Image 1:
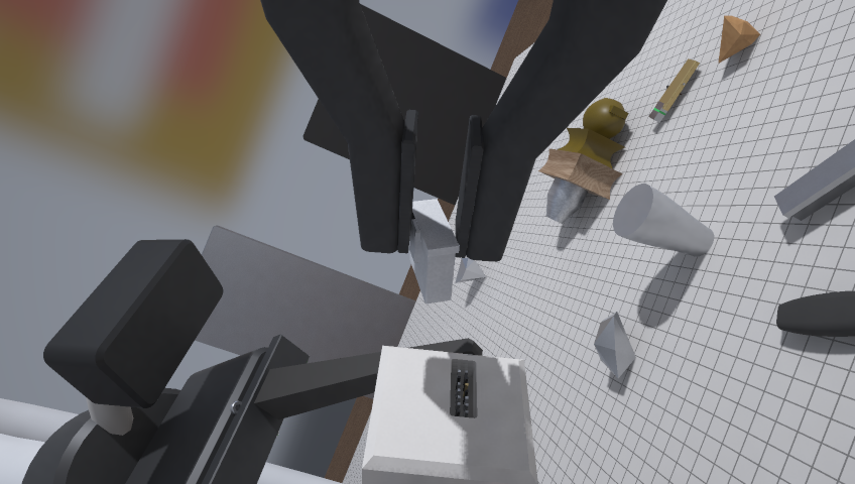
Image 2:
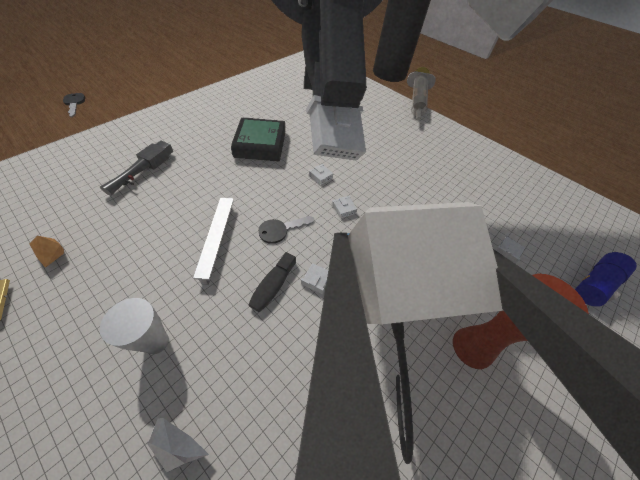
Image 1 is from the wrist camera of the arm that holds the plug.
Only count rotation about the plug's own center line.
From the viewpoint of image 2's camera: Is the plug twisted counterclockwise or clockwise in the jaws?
clockwise
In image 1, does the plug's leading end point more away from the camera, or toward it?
away
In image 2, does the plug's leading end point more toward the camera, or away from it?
toward
